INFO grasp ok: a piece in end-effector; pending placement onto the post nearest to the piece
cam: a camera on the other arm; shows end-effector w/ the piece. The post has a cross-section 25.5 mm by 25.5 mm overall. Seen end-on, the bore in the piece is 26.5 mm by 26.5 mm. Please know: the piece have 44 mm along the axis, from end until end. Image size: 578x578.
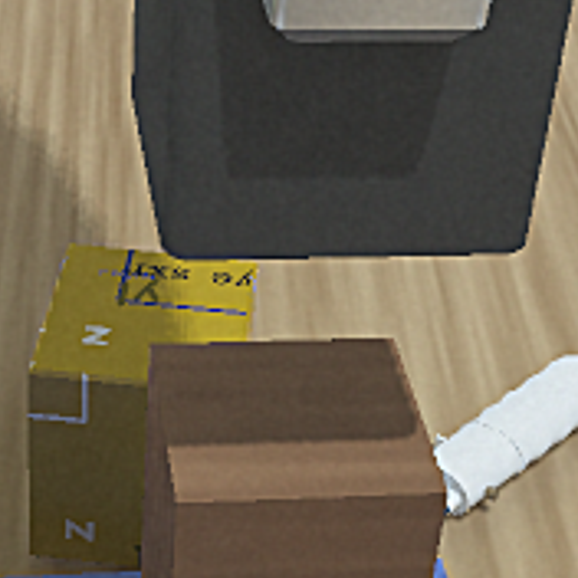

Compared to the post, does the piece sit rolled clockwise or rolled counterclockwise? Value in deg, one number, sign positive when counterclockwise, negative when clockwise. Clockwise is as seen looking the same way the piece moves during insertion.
0
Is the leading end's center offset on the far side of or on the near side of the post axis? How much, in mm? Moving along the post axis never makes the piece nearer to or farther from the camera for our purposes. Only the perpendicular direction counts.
0.0 mm
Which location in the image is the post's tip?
(292, 414)
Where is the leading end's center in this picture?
(318, 167)
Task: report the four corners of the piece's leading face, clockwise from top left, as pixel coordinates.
(129, 88), (448, 86), (531, 256), (163, 263)
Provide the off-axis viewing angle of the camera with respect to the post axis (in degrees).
54 degrees
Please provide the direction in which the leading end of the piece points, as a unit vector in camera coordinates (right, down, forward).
[-0.05, 0.76, 0.64]
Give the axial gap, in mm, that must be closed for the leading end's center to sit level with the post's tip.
27.1 mm
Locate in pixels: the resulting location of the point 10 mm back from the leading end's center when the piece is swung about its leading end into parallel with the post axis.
(329, 61)
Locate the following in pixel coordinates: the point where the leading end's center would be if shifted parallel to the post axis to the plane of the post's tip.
(292, 414)
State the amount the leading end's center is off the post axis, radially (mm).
0.0 mm
